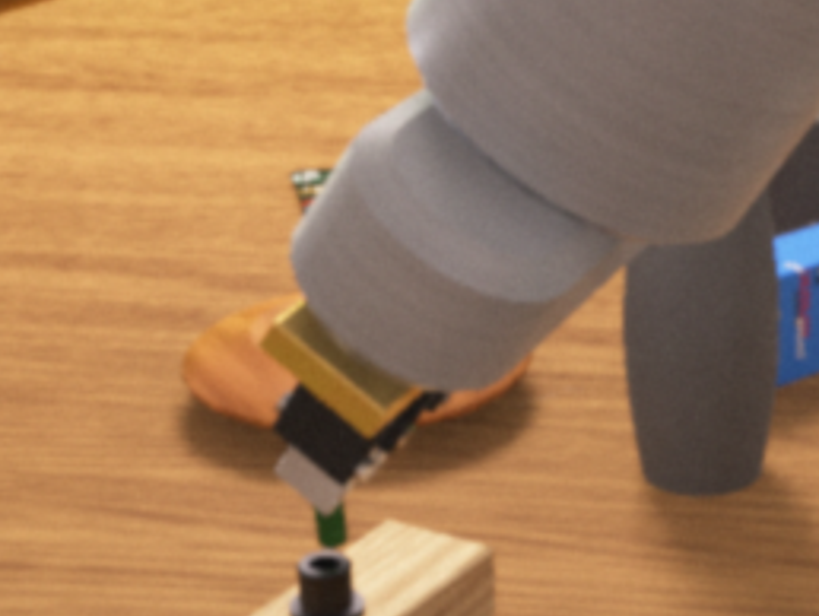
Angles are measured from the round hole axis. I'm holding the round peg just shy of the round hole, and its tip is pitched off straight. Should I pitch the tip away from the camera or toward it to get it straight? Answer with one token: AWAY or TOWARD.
TOWARD
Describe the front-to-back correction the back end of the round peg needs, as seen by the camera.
Leaning away from the camera
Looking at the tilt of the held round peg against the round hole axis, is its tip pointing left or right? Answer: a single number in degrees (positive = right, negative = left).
3
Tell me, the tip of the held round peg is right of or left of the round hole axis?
right
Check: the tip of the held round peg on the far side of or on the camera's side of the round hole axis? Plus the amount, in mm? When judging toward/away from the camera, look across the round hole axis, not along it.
3.4 mm to the far side
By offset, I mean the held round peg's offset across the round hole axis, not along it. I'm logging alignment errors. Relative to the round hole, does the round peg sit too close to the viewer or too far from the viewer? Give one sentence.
It sits too far from the viewer.
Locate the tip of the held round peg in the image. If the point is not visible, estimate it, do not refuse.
(333, 539)
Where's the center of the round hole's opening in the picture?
(324, 562)
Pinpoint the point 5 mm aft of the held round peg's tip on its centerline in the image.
(330, 518)
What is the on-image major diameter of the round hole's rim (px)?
34
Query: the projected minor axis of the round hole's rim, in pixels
15
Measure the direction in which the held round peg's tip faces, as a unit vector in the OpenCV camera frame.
[0.04, 0.86, 0.51]
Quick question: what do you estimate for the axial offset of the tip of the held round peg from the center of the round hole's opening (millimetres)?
2.9
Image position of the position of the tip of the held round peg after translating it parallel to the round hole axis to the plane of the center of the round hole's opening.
(333, 553)
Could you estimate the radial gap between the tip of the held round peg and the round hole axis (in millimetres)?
3.9
